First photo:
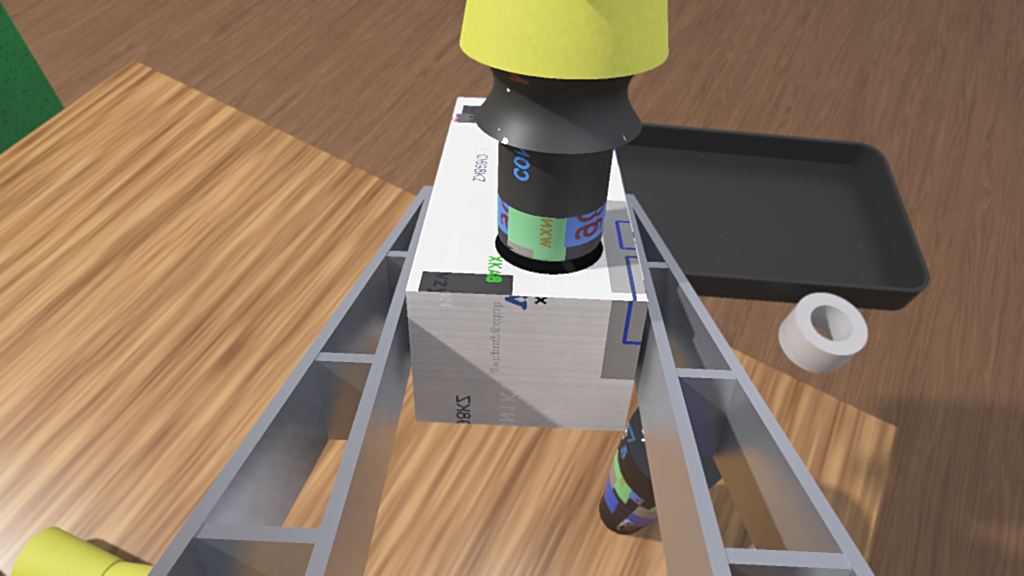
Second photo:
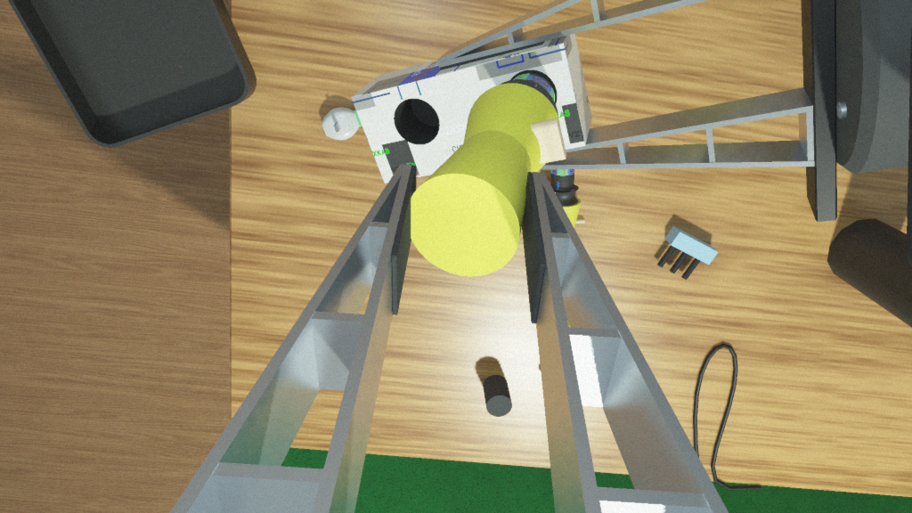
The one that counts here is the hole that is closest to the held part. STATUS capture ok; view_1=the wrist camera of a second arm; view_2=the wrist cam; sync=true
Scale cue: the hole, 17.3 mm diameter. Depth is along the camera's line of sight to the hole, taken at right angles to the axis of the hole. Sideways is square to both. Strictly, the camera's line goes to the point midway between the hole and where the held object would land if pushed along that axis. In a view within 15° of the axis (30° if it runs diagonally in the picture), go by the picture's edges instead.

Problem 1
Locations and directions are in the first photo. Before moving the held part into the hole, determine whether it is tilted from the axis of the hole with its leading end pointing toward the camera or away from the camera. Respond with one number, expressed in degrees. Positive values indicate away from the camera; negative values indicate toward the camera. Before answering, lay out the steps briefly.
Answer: If it were straight, the held part would be seen about 59° from end-on
It's seen about 59° from end-on
Its back end leans 59 - 59 = 0°
So: 0

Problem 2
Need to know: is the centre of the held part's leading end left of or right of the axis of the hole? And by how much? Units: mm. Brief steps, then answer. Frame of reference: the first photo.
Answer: Leading end at (549, 233), hole at (548, 244)
Gap along the axis ≈ 2.0 mm
Pushed straight in, it lands at (548, 243)
Its miss has a component of 0.6 px left
Scale that way ≈ 6.3 px/mm
Offset = 0.6 / 6.3 = 0.1 mm
So: left, 0.1 mm
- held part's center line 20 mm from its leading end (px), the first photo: (558, 110)
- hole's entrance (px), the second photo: (530, 96)
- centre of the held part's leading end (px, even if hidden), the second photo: (529, 98)
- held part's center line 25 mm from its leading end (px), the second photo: (515, 125)
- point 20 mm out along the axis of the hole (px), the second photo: (519, 117)
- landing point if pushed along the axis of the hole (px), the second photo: (530, 96)

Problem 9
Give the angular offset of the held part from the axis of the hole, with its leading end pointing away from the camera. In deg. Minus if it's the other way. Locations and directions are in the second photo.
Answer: 0
